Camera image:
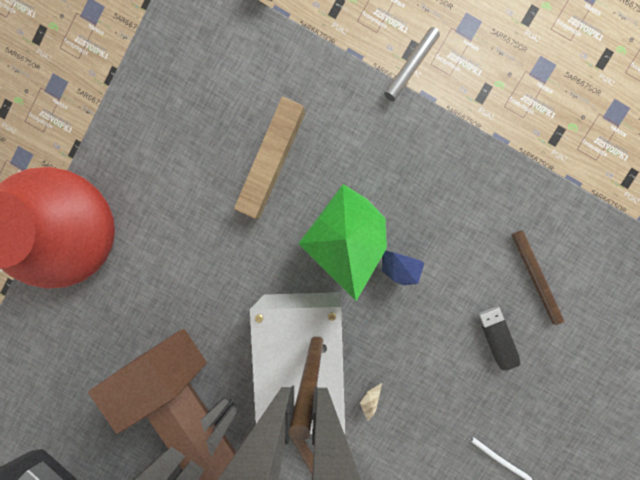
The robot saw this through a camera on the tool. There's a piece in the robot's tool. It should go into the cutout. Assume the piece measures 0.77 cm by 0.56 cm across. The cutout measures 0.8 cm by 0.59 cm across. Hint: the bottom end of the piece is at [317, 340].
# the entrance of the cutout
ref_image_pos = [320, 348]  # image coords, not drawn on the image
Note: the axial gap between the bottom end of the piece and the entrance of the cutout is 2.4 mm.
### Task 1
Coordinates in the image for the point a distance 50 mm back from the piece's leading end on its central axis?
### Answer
[306, 396]

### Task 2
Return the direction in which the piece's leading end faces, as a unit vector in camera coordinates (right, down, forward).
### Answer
[0.05, -0.11, 0.99]

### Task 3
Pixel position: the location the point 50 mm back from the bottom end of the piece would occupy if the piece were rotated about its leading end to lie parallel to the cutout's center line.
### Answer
[309, 390]

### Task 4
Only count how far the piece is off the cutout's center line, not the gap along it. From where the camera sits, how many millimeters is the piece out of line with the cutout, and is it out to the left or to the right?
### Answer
2.7 mm, to the left

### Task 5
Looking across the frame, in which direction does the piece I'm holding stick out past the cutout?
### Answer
To the left.

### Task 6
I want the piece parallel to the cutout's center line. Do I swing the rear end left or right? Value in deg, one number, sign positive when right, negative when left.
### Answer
+1

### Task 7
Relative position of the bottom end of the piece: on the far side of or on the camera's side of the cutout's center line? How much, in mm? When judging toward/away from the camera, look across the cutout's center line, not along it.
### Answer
Camera's side, 5.5 mm

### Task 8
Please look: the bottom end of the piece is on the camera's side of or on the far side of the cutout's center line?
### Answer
Camera's side

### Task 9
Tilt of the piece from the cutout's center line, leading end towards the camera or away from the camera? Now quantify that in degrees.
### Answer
Towards, 3°

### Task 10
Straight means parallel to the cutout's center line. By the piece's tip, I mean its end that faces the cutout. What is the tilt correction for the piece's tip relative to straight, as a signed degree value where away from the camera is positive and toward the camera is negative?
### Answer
+3°
